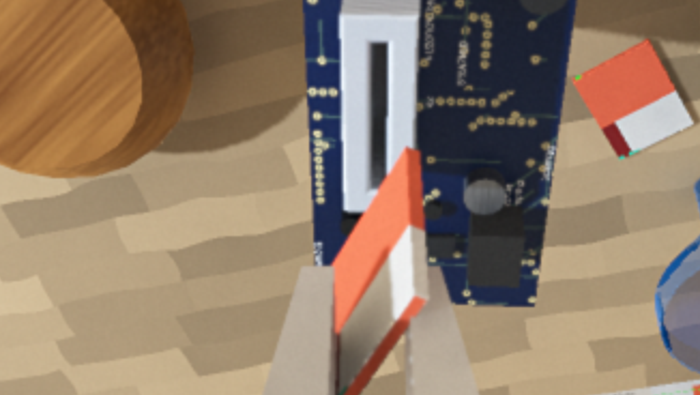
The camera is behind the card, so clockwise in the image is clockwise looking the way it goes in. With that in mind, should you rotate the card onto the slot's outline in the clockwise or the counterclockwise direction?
Rotate it in the counterclockwise direction.

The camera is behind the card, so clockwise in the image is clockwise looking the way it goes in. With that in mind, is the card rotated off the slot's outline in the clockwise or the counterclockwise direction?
It's rotated off in the clockwise direction.

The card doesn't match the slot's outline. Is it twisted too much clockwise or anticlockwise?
clockwise

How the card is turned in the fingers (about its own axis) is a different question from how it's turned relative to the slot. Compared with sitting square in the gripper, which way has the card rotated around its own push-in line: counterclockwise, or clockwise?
It has rotated clockwise, by 27 degrees.

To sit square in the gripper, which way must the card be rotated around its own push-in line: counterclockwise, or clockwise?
It must be rotated counterclockwise, by 27 degrees.

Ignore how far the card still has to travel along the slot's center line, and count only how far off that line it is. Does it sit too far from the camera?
Yes.

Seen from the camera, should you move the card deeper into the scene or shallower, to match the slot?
Shallower

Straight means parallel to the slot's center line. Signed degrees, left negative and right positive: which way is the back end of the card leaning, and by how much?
+3°

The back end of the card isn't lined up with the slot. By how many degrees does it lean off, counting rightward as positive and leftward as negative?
+3°

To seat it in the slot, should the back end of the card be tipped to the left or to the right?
left
